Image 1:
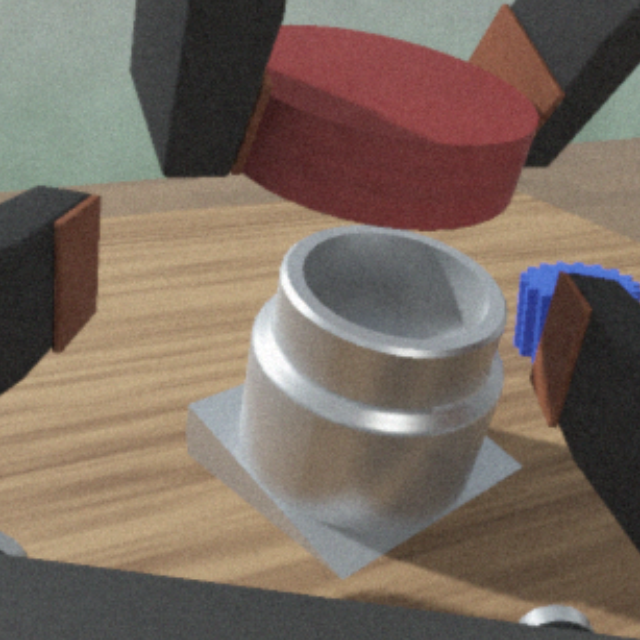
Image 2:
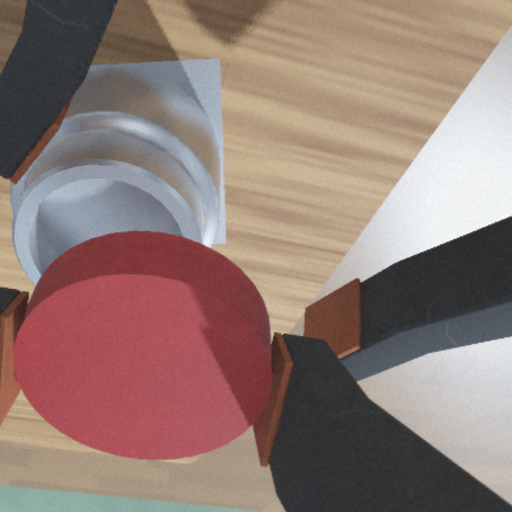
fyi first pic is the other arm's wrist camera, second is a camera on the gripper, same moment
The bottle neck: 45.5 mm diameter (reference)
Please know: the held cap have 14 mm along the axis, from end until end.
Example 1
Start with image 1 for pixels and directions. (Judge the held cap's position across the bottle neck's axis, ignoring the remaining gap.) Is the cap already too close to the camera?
Yes

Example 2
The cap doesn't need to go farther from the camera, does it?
Yes, it does.

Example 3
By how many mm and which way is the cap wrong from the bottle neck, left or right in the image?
10.2 mm left

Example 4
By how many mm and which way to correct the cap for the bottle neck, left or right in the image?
10.2 mm right

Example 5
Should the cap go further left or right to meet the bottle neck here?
right
